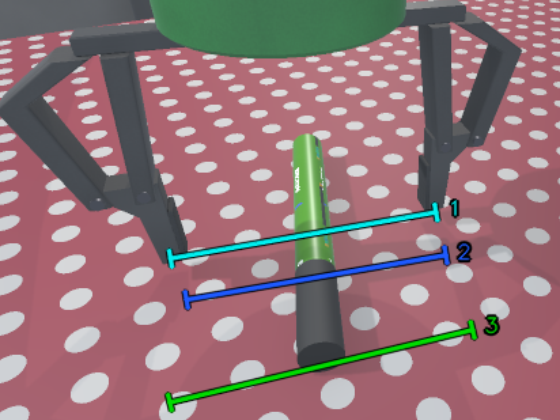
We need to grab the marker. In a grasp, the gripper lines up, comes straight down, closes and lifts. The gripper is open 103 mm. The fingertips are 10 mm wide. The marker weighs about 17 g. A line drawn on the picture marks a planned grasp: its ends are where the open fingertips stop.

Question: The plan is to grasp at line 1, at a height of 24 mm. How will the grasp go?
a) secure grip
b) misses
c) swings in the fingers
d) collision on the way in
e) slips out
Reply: b
